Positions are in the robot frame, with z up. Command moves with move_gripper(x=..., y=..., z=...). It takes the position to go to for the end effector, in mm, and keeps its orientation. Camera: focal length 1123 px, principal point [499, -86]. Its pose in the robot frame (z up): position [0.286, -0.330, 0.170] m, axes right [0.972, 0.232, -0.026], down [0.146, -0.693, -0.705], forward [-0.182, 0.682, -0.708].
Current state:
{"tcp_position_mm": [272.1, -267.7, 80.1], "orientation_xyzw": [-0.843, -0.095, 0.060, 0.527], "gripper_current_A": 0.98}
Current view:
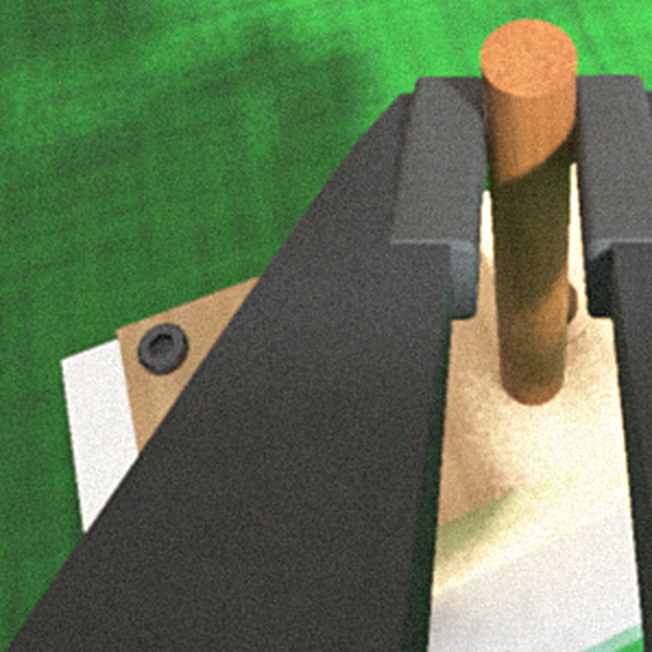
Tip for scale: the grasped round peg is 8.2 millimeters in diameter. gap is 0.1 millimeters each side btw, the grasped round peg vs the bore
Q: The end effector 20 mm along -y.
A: move_gripper(x=272.1, y=-287.7, z=80.1)
